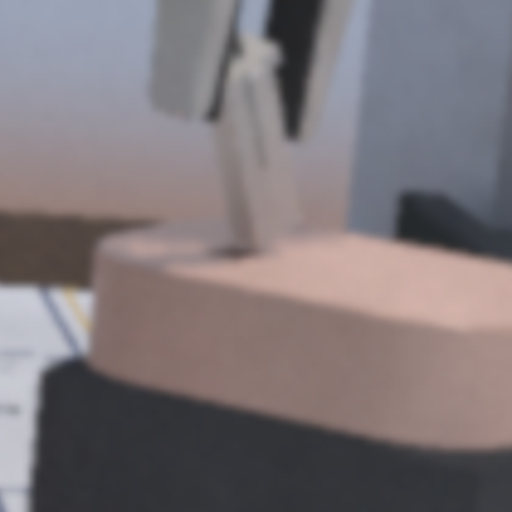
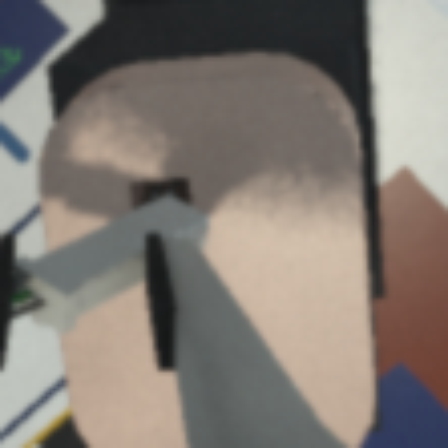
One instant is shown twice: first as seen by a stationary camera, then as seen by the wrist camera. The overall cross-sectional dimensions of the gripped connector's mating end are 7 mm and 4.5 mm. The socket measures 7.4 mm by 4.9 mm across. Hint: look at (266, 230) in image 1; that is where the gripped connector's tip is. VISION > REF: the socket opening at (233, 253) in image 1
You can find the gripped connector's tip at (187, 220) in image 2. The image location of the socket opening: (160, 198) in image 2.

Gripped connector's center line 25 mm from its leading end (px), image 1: (234, 60)
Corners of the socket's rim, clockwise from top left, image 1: (199, 253), (230, 245), (267, 253), (236, 260)
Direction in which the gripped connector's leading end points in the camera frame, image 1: [0.18, 0.73, 0.66]
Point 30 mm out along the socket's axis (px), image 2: (120, 288)
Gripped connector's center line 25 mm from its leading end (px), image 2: (37, 297)
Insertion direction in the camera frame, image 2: [0.20, -0.30, 0.93]
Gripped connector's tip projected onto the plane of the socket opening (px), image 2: (189, 213)
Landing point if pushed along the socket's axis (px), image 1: (263, 253)
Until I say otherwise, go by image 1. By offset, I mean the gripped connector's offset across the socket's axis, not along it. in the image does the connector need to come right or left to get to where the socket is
left
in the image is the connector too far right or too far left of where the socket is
too far right
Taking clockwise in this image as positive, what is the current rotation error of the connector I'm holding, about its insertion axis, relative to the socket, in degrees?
+17.2°
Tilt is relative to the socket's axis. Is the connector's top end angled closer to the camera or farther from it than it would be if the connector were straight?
It's angled closer to the camera.
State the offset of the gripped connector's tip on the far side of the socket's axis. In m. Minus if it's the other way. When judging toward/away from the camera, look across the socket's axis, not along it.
0.0020
